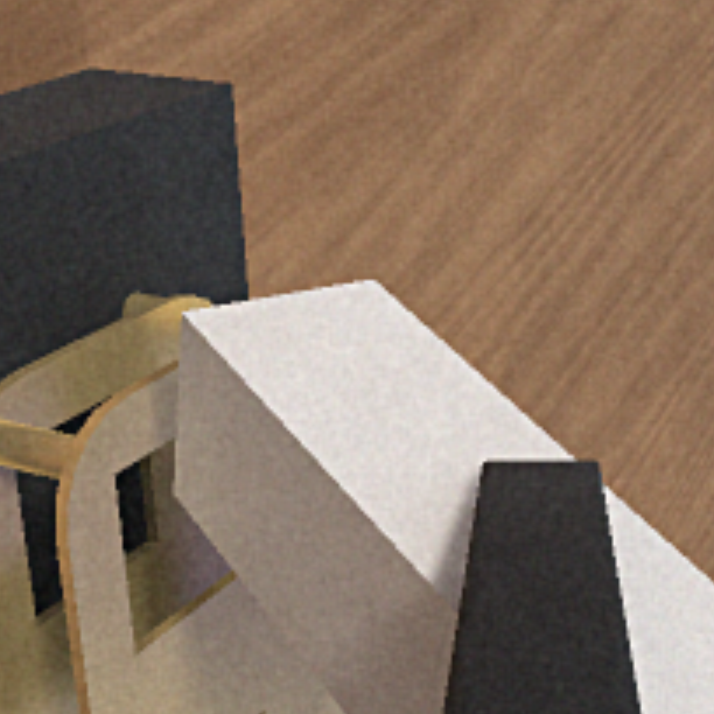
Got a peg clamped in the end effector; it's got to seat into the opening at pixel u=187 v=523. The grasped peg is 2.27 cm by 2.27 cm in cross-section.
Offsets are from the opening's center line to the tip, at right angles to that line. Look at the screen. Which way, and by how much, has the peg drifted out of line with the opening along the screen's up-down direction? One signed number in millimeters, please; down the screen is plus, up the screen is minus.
-17.4 mm
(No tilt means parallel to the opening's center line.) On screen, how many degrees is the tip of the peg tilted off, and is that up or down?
24°, up
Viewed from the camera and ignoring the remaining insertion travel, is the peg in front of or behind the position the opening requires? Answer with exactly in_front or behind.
in_front
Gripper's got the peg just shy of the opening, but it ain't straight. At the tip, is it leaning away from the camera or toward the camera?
Away
